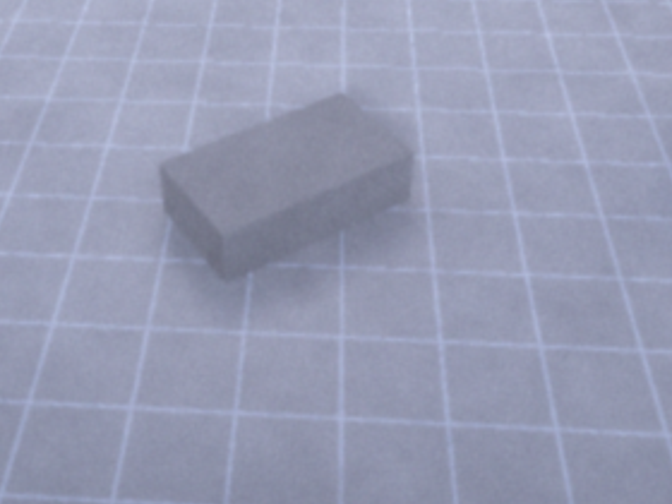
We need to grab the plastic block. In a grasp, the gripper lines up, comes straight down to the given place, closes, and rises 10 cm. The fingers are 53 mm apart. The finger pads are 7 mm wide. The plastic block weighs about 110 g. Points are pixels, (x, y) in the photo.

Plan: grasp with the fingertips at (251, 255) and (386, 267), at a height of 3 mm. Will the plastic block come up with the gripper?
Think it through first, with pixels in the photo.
Way in: a finger hits the plastic block at (250, 208).
Answer: No
